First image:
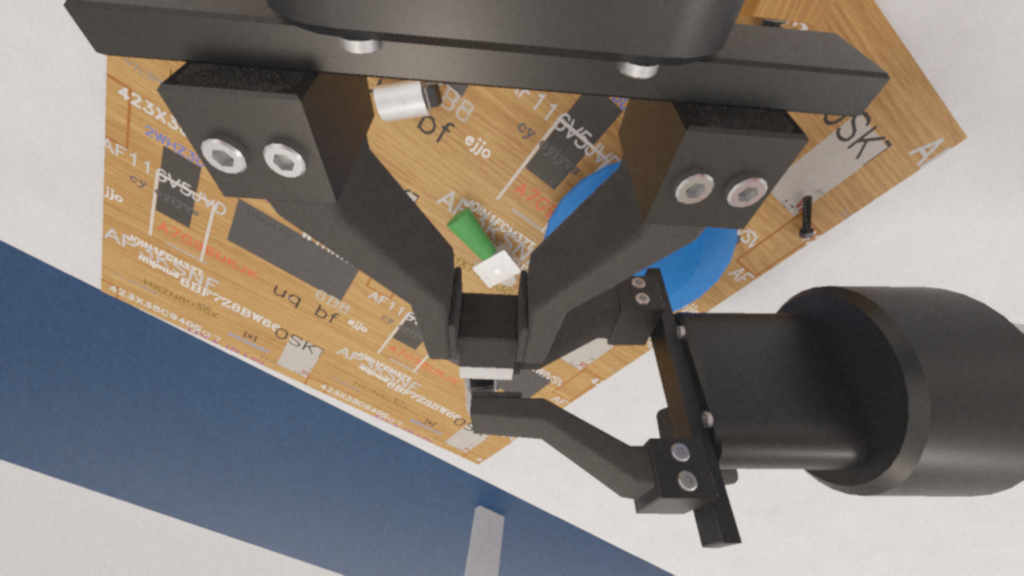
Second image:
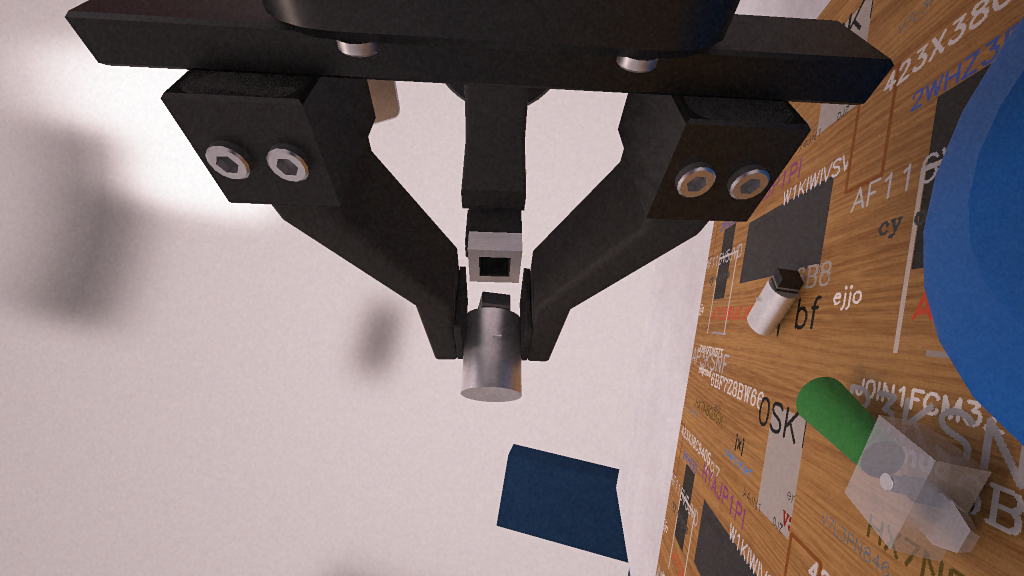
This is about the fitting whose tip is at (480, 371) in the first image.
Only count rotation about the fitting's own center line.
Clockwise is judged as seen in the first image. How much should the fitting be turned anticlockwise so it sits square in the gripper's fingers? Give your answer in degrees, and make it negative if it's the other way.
-10
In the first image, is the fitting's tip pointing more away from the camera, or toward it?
toward
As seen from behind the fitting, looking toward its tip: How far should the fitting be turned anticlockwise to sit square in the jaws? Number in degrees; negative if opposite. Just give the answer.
10
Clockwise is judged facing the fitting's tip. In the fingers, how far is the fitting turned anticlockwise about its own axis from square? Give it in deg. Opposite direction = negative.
10
